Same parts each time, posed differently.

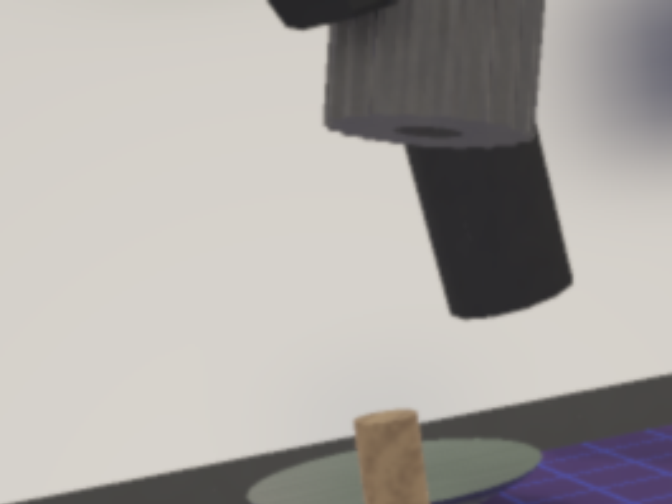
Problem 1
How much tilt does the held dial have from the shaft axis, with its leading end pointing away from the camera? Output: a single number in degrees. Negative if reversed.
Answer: -9
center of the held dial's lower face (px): [428, 132]
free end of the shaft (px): [385, 416]
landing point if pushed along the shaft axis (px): [461, 400]
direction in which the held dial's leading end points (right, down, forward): [-0.06, 0.99, 0.15]

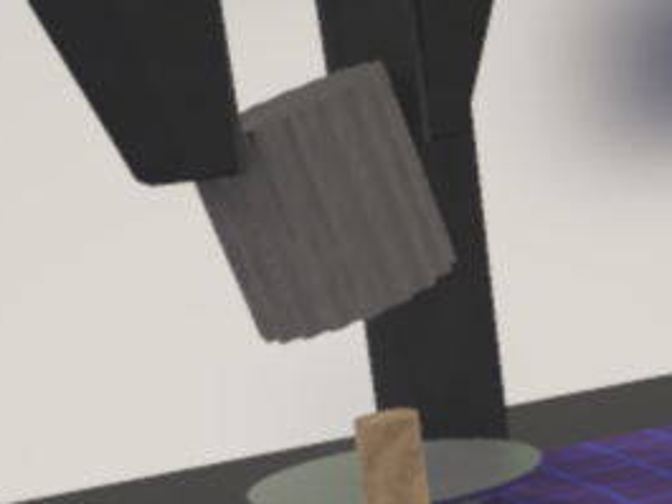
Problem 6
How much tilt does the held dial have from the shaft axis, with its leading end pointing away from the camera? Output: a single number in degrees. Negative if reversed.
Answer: 8
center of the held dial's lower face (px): [357, 296]
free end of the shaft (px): [385, 416]
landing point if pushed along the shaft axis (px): [374, 419]
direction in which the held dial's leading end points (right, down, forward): [0.38, 0.84, 0.38]

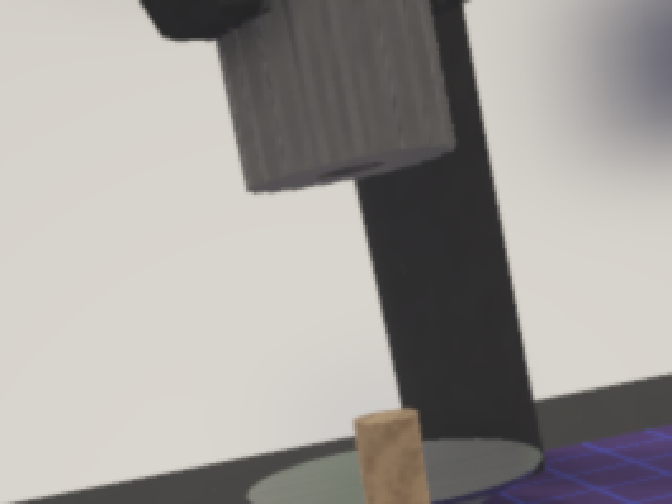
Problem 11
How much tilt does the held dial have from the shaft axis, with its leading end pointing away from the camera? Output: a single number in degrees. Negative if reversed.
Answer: -7
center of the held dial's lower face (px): [351, 170]
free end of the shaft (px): [385, 416]
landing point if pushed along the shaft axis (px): [384, 416]
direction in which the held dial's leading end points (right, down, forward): [0.20, 0.97, 0.16]

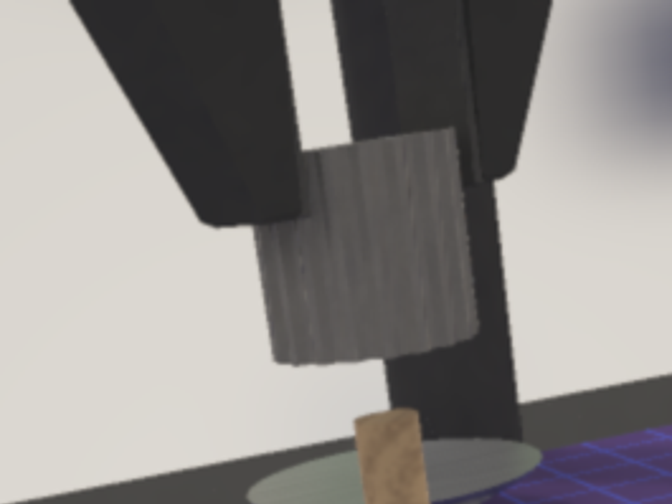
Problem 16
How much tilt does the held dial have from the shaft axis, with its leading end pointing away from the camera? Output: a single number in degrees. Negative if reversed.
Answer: 0
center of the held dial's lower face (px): [375, 345]
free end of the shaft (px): [385, 416]
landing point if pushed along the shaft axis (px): [385, 416]
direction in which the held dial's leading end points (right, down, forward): [0.15, 0.95, 0.28]

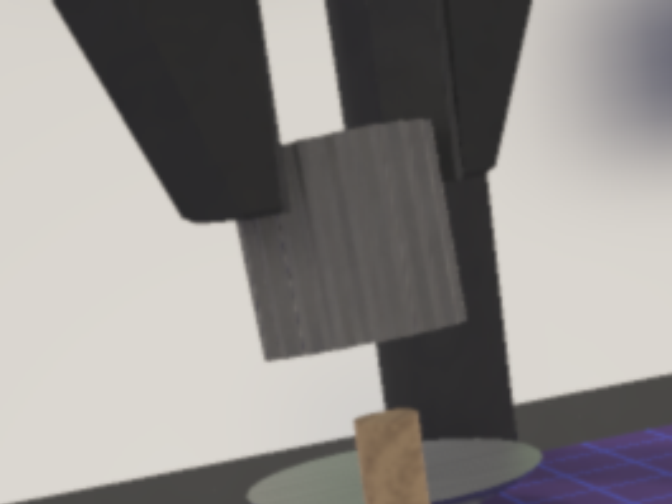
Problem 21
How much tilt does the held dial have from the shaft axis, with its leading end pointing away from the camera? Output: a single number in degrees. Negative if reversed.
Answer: -5
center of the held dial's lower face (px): [365, 340]
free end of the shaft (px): [385, 416]
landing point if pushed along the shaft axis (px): [375, 415]
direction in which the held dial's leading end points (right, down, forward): [0.20, 0.96, 0.20]

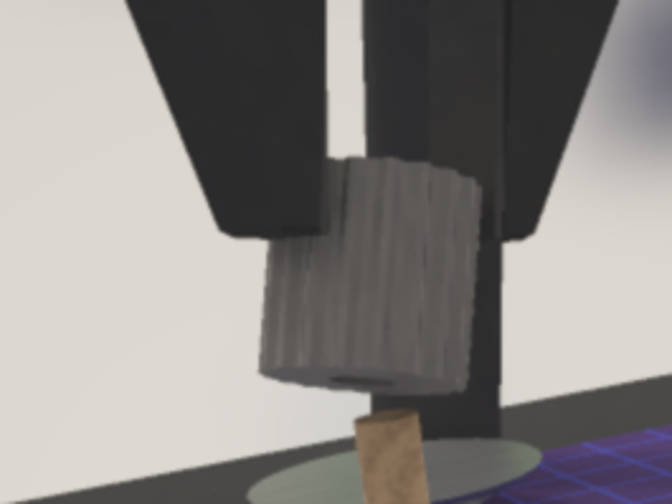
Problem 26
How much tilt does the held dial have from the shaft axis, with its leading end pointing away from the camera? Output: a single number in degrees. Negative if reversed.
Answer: -16
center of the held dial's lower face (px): [362, 381]
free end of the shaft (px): [385, 416]
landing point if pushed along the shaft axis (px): [367, 423]
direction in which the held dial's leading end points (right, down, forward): [-0.08, 1.00, 0.02]

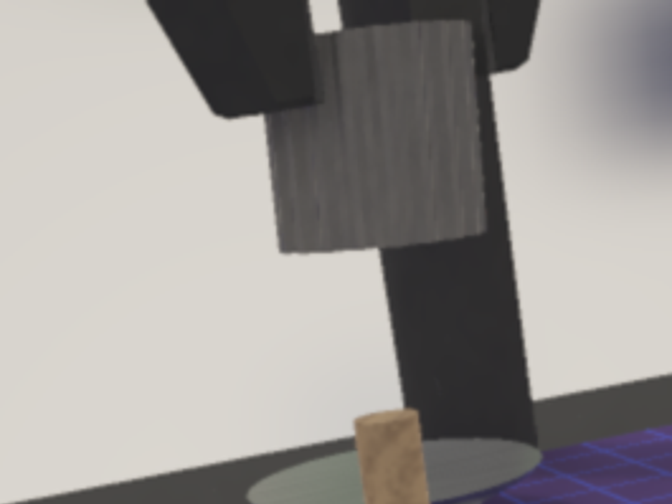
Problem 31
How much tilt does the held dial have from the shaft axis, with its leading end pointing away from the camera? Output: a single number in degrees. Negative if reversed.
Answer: -1
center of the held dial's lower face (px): [382, 241]
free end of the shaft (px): [385, 416]
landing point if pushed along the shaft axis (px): [404, 409]
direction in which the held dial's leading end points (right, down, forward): [0.10, 0.95, 0.28]

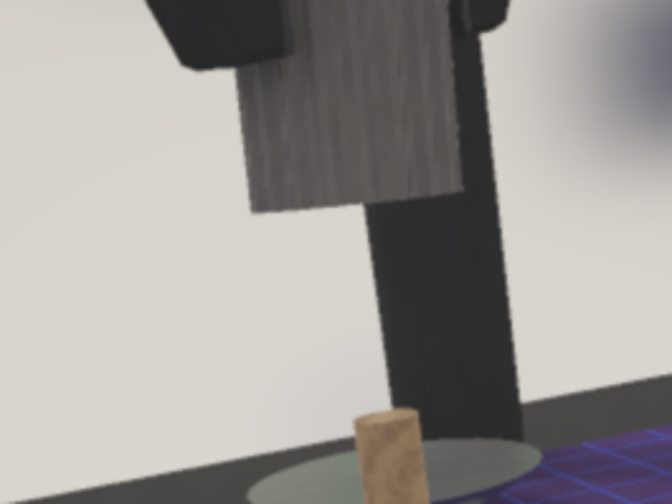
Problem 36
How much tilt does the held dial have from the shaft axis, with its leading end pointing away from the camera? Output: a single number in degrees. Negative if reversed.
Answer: -1
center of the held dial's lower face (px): [356, 202]
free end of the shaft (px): [385, 416]
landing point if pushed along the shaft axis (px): [385, 416]
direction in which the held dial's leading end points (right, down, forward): [0.11, 0.96, 0.27]
